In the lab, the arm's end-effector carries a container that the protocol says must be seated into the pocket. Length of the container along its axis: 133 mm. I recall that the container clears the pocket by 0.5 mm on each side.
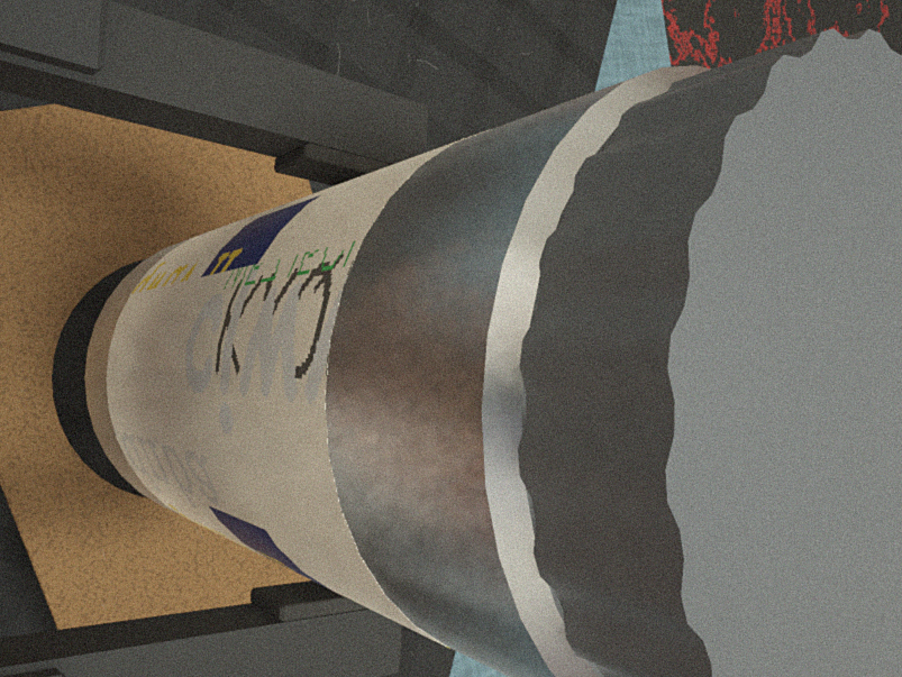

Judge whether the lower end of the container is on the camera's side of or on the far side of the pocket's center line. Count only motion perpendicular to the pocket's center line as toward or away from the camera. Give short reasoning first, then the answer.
Leading end at [228, 377], pocket at [182, 378]
Gap along the axis ≈ 32.1 mm
Pushed straight in, it lands at [179, 374]
Its miss has a component of 3.5 px towards the camera
Scale that way ≈ 3.68 px/mm
Offset = 3.5 / 3.68 = 1.0 mm
Final answer: camera's side
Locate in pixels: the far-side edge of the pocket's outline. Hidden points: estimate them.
[290, 384]
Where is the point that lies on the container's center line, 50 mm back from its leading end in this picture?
[344, 383]
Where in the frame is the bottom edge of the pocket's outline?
[174, 500]
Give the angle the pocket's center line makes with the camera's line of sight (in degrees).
20°
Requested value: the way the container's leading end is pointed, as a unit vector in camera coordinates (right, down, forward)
[-0.57, -0.01, 0.82]
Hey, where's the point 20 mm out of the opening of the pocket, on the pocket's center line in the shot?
[211, 379]
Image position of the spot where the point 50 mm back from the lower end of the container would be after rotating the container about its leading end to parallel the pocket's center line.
[344, 383]
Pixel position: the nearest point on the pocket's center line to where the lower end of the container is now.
[232, 381]
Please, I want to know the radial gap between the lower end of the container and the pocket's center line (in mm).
1.3 mm
